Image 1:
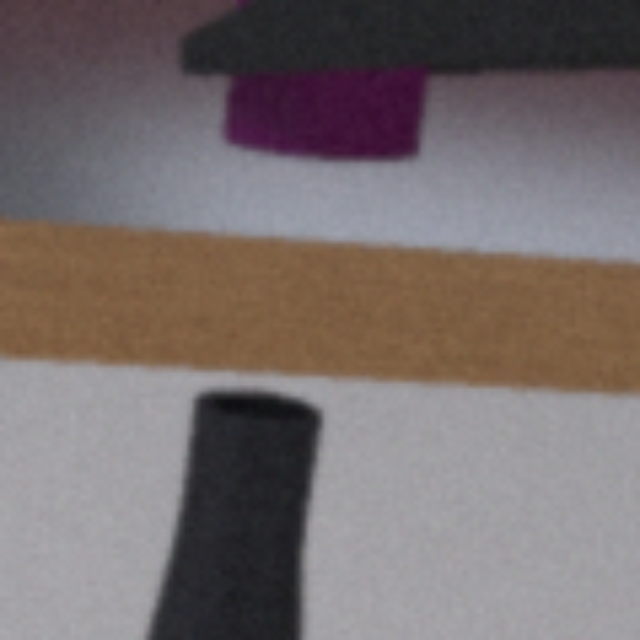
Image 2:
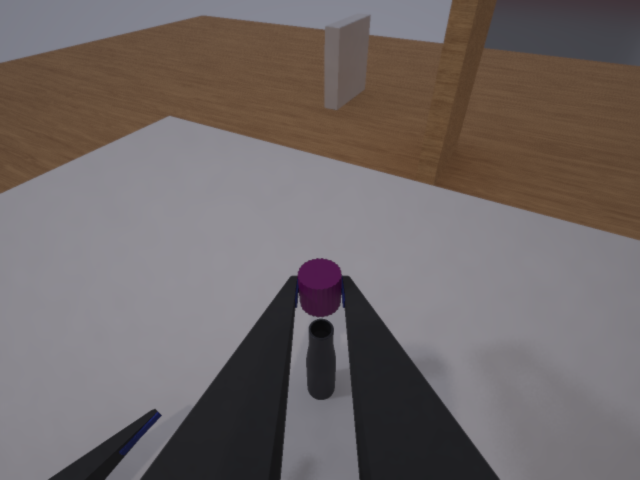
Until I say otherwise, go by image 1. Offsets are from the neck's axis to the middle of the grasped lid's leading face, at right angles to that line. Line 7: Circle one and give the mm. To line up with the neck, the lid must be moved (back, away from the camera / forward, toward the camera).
Back, away from the camera, 3.1 mm

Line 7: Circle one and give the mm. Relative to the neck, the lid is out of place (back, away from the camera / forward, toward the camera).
Forward, toward the camera, 3.1 mm

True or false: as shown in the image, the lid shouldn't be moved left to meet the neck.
False

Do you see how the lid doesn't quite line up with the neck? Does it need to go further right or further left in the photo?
It needs to go further left.
